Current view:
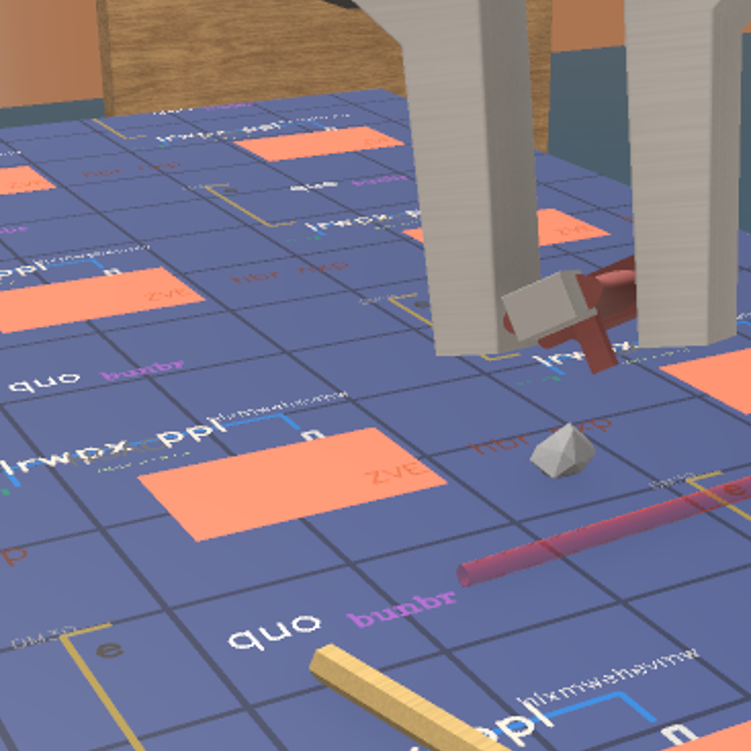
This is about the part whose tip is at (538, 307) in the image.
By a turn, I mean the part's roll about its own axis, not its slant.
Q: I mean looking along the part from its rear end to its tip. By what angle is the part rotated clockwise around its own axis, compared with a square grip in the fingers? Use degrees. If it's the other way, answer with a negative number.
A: 20
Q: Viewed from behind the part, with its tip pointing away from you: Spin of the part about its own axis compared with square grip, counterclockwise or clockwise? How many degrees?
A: clockwise, 20 degrees
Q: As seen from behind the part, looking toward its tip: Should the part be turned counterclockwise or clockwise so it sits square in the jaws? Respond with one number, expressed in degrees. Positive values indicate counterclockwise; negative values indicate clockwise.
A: 20
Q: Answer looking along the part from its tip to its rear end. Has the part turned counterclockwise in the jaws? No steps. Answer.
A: yes
